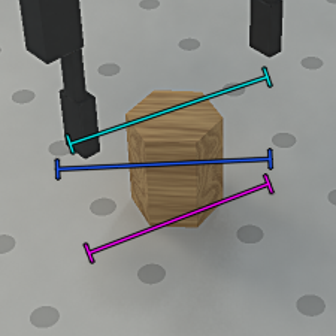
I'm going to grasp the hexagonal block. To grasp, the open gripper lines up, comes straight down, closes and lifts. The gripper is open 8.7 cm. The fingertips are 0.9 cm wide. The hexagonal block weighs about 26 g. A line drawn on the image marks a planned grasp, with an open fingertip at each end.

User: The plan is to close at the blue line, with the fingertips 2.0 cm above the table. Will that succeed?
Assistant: Yes
